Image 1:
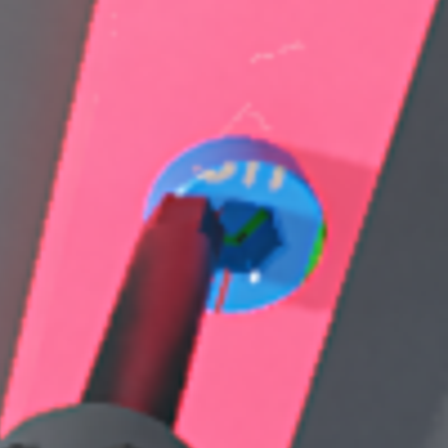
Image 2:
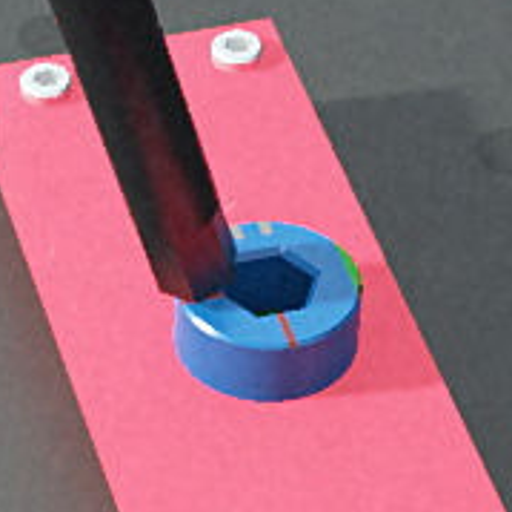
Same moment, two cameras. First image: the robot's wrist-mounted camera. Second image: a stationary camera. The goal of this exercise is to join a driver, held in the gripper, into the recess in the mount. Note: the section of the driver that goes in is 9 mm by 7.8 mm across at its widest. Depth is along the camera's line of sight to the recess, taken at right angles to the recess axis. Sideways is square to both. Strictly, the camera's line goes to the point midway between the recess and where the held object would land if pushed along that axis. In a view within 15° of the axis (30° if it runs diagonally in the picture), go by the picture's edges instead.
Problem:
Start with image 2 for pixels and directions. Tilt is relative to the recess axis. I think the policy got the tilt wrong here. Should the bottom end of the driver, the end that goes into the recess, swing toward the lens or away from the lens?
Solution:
toward
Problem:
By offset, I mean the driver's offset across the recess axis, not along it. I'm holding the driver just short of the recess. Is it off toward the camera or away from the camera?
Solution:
It's off toward the camera.
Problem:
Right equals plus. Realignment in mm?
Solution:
7.0 mm
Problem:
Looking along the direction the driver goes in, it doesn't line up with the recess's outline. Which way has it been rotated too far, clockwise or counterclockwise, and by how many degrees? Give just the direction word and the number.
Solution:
counterclockwise 10
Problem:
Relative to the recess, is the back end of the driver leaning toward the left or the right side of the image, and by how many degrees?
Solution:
Toward the left side, 15 degrees
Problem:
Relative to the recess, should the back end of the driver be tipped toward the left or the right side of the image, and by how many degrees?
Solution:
Toward the right side, 15 degrees
